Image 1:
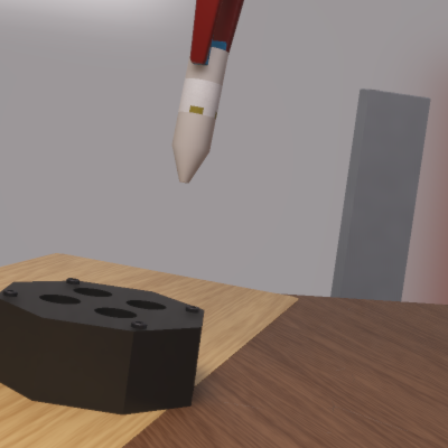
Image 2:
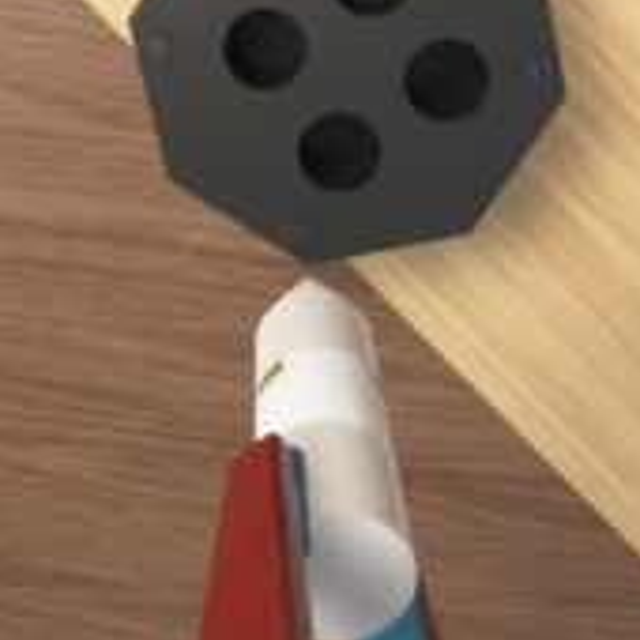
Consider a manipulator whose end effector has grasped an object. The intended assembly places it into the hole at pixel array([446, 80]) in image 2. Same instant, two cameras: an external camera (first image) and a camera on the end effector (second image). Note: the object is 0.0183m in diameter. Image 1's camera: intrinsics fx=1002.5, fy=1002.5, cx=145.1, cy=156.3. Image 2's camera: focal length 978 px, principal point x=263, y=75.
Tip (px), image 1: x=184, y=182
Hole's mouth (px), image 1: x=92, y=292
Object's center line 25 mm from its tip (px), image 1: x=194, y=130
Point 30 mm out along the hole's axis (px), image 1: x=100, y=232
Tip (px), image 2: x=309, y=290
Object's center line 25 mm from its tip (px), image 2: x=317, y=373
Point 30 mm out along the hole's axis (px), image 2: x=461, y=108
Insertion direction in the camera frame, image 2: [0.08, -0.18, 0.98]
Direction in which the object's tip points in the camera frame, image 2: [0.00, -0.29, 0.96]
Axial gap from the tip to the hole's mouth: 61 mm
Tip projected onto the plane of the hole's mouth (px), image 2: x=319, y=189
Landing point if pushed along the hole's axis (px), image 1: x=167, y=307

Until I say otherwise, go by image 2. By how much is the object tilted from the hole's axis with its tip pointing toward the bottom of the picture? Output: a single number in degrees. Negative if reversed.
-6.7

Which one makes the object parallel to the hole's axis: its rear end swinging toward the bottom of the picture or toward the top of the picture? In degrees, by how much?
Up, 6.7°

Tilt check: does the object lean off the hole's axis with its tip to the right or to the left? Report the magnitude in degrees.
Left, 4.7°

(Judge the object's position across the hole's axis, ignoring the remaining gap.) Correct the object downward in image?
No

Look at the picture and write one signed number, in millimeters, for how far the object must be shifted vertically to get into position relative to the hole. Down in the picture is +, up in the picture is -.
-27 mm

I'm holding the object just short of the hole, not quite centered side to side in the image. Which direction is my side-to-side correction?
Rightward.
